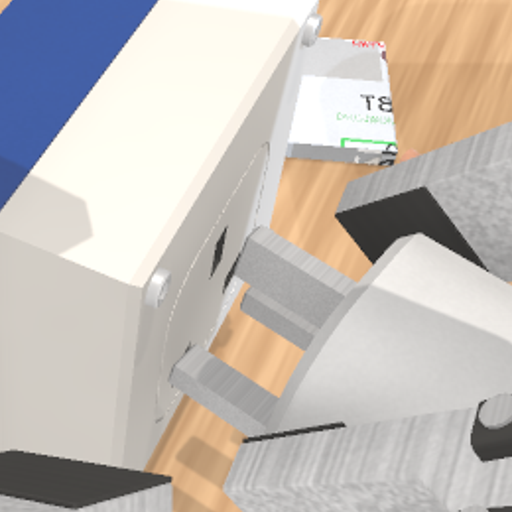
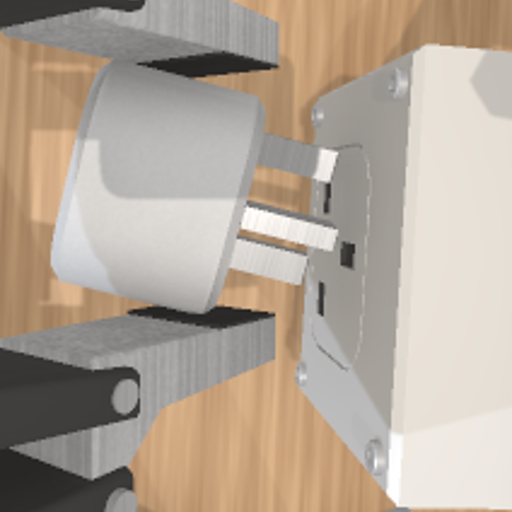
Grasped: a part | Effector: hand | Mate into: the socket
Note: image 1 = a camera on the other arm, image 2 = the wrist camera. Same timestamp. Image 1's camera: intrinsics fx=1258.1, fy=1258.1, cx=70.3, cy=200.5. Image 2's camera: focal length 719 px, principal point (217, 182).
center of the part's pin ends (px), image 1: (232, 283)
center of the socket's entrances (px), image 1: (213, 282)
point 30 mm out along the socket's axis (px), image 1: (391, 353)
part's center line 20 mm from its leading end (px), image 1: (344, 353)
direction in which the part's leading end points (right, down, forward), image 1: [-0.79, -0.50, 0.35]
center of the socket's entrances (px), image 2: (336, 251)
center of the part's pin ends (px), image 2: (327, 228)
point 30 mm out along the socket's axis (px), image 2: (189, 243)
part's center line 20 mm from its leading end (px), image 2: (226, 202)
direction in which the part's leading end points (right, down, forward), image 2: [0.97, 0.25, 0.05]
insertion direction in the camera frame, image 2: [0.99, 0.07, 0.11]
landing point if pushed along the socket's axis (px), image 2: (348, 229)
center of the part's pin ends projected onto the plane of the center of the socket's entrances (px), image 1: (206, 273)
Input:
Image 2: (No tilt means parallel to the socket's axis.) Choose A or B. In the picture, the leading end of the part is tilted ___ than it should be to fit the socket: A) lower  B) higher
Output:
A
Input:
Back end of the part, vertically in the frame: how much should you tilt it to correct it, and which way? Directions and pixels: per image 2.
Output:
11°, down
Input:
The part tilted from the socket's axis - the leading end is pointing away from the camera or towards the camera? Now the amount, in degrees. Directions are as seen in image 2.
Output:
3° towards
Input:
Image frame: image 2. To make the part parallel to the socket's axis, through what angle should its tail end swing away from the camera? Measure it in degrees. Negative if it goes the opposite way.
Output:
-3
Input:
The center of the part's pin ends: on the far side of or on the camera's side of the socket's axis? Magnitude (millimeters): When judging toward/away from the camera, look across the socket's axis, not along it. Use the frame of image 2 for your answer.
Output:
7.8 mm to the camera's side
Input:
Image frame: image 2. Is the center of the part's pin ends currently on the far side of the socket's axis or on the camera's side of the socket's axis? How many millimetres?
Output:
7.8 mm to the camera's side
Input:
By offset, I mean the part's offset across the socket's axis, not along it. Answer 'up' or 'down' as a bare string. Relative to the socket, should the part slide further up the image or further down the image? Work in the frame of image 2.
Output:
down
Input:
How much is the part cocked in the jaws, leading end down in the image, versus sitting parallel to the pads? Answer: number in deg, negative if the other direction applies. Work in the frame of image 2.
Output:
14
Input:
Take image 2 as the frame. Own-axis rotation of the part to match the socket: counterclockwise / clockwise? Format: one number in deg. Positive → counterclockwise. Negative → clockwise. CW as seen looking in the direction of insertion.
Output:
10
